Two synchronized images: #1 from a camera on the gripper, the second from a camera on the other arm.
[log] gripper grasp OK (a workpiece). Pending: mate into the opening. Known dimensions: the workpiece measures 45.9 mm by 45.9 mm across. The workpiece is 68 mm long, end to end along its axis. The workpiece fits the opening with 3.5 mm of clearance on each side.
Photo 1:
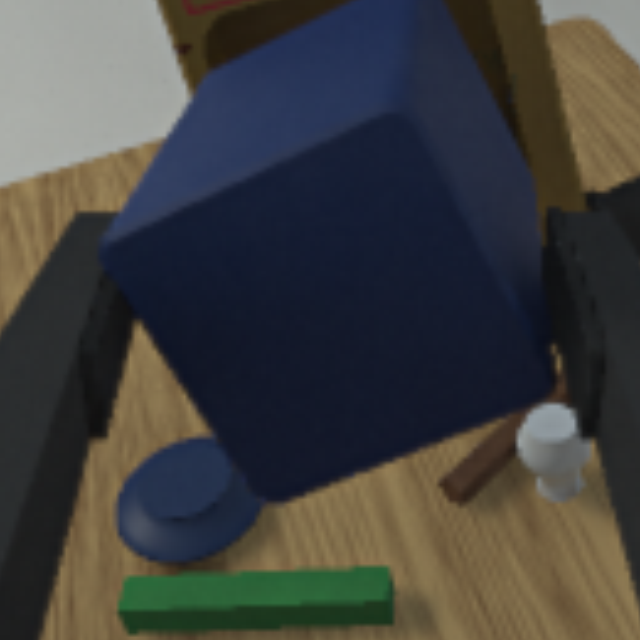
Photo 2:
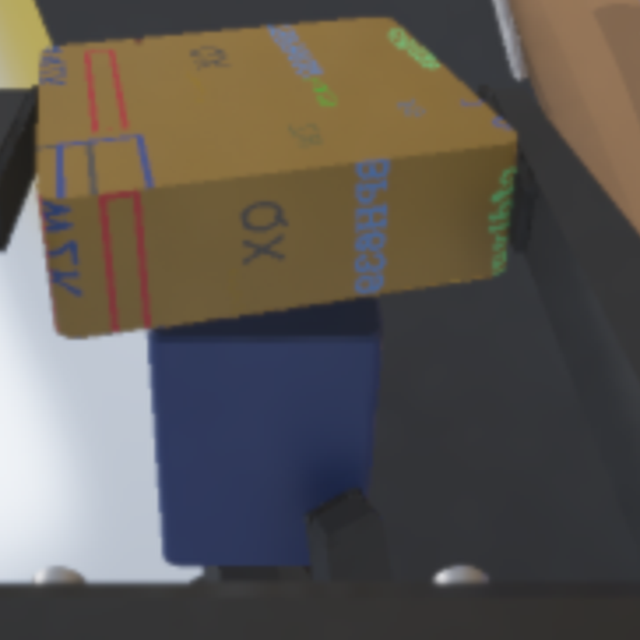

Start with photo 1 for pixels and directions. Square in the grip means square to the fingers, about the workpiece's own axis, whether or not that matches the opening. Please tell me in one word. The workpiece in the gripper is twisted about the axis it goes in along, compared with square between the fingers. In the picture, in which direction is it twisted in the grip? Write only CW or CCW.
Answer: CCW

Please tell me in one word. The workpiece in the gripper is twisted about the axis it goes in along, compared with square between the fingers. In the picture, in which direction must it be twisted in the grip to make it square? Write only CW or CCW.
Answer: CW

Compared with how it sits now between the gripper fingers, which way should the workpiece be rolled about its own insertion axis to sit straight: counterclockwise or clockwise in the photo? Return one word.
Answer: clockwise

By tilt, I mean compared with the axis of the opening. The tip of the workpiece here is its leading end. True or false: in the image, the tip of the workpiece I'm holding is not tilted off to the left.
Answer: True

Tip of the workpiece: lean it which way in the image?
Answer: Left

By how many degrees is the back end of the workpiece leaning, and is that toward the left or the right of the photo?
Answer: 5°, toward the left.

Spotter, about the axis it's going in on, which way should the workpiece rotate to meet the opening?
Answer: Clockwise

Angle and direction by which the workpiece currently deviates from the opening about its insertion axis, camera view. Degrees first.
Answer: 12° counterclockwise
